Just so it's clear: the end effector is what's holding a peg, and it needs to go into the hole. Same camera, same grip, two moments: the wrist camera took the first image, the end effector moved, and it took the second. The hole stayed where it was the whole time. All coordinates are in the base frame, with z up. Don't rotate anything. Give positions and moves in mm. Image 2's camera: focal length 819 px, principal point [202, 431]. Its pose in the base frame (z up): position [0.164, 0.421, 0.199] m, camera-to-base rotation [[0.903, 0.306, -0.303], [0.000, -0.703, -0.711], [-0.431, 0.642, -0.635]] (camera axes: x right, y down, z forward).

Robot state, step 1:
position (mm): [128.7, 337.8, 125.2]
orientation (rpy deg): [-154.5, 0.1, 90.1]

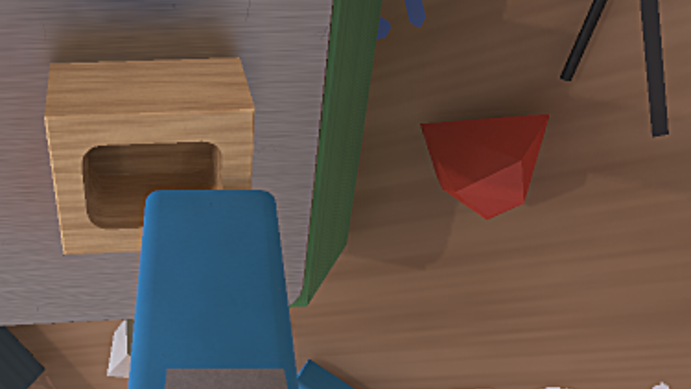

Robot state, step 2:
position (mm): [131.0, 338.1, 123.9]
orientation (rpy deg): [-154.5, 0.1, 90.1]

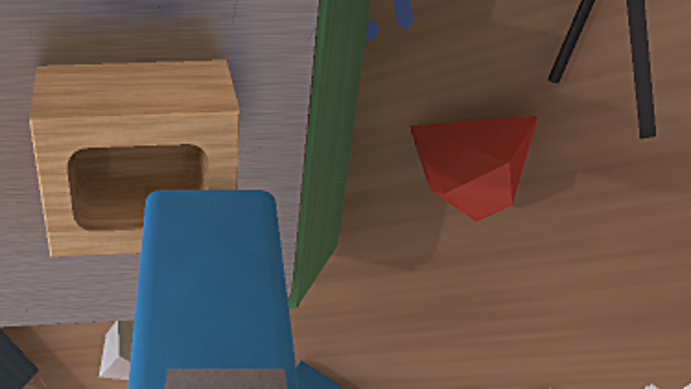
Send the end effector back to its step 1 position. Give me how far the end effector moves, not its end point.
[-2.3, -0.3, 1.3]
